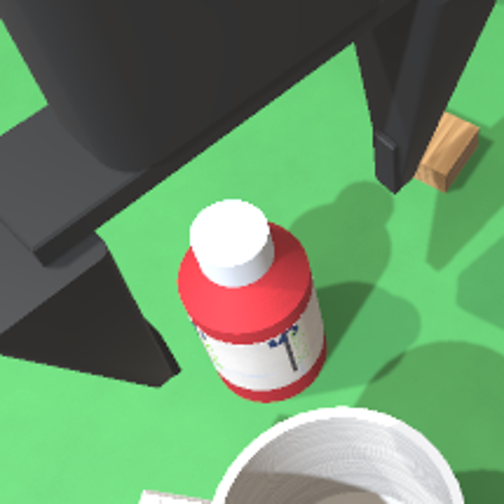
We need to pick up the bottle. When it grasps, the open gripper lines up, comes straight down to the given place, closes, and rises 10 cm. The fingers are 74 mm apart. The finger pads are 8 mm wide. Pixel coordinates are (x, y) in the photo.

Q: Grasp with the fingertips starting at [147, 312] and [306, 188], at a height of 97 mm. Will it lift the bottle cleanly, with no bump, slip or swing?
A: Yes.
